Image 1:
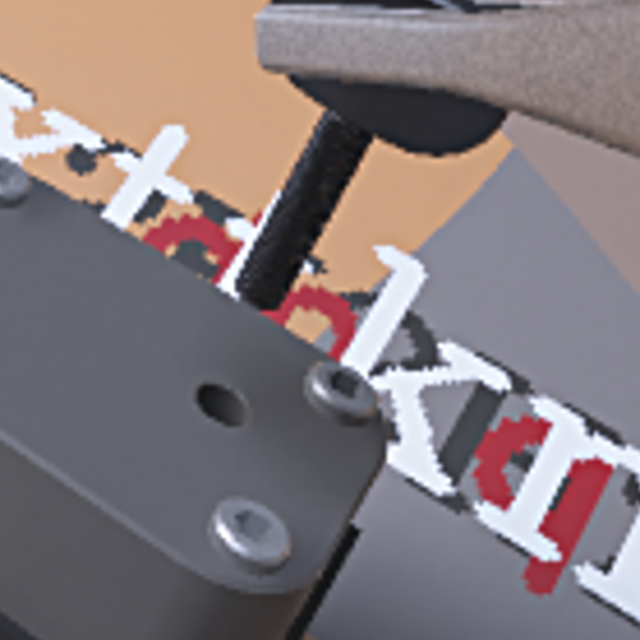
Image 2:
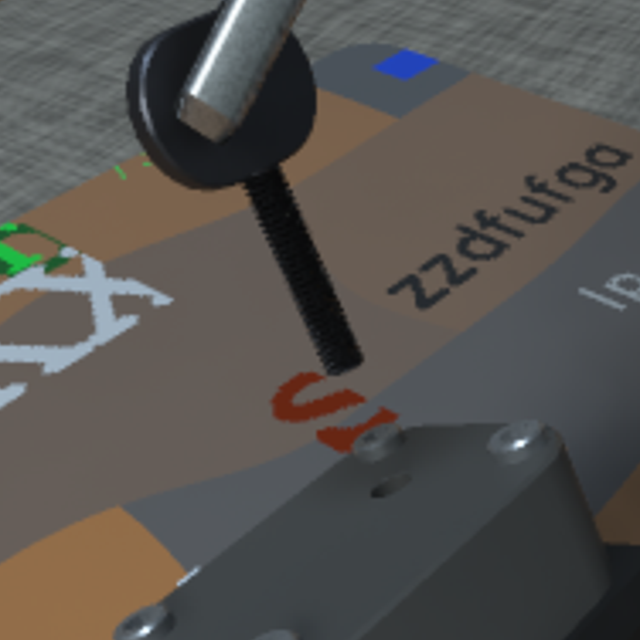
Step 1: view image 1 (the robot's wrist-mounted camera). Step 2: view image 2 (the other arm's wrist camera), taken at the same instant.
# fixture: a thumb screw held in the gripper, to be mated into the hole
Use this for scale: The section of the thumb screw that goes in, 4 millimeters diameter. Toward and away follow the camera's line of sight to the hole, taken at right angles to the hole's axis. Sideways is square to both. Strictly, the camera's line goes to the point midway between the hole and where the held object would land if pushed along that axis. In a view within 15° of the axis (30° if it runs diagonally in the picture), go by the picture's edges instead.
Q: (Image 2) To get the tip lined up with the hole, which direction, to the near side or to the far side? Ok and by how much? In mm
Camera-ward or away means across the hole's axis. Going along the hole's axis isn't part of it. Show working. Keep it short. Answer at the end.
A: Image 2: tip at (345, 367), hole at (390, 485)
Image 1: tip at (257, 294), hole at (223, 404)
Let g be the gap along the axis, d the offset away from image 2's camera, and s the offset to the right in image 2
s ≈ 1.2 mm
In image 2 it looks 11.7 mm out along the axis: 0.93 g + 0.36 d = 11.7
In image 1 it looks -1.4 mm across the axis (right is positive): 0.63 d + 0.77 s = -1.4
Solving: g = 14.0 mm, d = -3.7 mm
=> far side, 3.7 mm
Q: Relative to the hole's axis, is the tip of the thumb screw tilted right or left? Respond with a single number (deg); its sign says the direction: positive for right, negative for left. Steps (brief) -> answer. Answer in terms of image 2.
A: Tip at (345, 367)
30 mm back along its center line: (194, 23)
If it were straight, that would be at (180, 30)
The difference has a component of 16.0 px right
At about 12.51 px/mm, that's 16.0 / 12.51 = 1.3 mm
Its tail end leans asin(1.3 / 30) = 2° that way, so its tip points left
=> -2
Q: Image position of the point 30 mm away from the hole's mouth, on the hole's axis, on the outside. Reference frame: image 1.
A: (369, 120)
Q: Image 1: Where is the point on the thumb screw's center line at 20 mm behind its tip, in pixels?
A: (363, 98)
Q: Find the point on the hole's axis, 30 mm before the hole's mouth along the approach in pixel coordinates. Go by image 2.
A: (249, 200)
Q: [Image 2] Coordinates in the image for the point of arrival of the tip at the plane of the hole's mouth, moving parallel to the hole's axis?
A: (407, 492)
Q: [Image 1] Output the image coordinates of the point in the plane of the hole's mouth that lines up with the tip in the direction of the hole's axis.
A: (194, 419)
